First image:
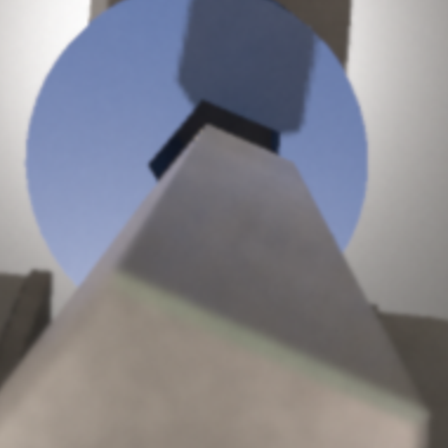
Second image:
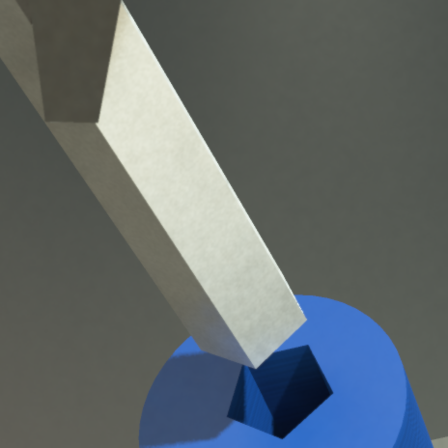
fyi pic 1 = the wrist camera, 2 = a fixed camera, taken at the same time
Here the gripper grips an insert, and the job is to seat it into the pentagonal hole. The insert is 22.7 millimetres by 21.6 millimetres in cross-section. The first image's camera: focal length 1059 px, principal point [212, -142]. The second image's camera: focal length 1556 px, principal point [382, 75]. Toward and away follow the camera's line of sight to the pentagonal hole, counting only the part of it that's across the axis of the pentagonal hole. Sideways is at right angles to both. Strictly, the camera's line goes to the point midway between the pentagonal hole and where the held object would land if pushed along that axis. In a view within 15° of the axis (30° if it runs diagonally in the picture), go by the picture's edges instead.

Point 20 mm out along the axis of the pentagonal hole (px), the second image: [252, 335]
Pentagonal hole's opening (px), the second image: [278, 390]
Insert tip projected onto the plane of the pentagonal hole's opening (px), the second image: [282, 382]
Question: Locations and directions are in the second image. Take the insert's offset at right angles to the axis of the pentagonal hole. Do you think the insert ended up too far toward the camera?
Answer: No
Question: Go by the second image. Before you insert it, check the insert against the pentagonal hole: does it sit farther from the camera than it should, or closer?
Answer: Farther
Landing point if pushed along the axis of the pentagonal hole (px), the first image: [228, 177]
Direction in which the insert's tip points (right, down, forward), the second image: [0.30, 0.67, 0.68]
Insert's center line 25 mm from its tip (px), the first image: [222, 231]
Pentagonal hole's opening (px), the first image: [219, 171]
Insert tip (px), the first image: [225, 205]
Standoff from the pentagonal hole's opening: 22.2 mm
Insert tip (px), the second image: [253, 322]
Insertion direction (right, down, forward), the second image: [0.22, 0.69, 0.69]
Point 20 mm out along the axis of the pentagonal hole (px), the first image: [215, 195]
